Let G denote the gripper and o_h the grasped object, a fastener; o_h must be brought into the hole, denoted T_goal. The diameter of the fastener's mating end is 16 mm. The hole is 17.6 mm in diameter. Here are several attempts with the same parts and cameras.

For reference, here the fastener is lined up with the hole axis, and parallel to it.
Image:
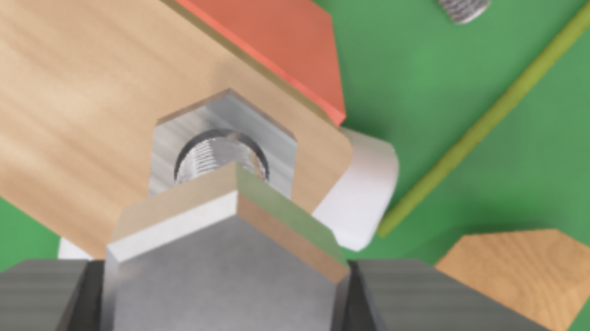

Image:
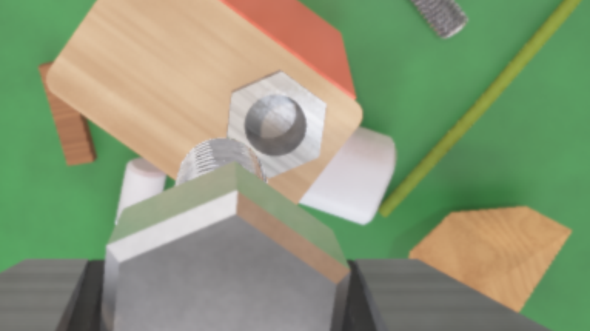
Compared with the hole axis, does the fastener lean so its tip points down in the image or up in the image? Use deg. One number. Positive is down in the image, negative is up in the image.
-3
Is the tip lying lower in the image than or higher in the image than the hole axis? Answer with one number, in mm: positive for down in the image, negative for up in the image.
-0.9
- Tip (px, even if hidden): x=221, y=178
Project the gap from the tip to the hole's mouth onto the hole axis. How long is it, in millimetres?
Can't tell exactly when looking along the axis: about 56 to 76 mm. A side view would help.
